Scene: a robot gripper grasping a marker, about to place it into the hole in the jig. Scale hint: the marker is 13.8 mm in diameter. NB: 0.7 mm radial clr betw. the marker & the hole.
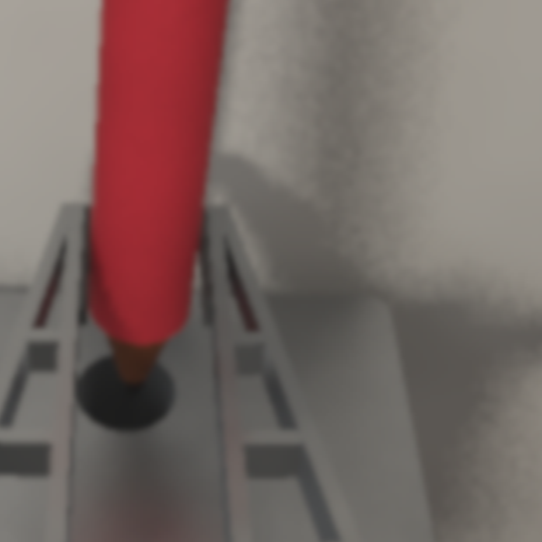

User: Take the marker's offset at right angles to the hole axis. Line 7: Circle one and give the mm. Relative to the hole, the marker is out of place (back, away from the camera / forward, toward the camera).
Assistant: Forward, toward the camera, 3.4 mm
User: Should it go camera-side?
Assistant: No.
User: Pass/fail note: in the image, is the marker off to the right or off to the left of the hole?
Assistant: Off to the right
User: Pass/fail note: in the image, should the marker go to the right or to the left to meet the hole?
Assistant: To the left
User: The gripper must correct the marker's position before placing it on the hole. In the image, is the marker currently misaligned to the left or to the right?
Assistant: To the right
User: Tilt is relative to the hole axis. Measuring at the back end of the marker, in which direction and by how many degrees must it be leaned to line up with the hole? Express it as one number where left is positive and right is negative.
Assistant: +2°
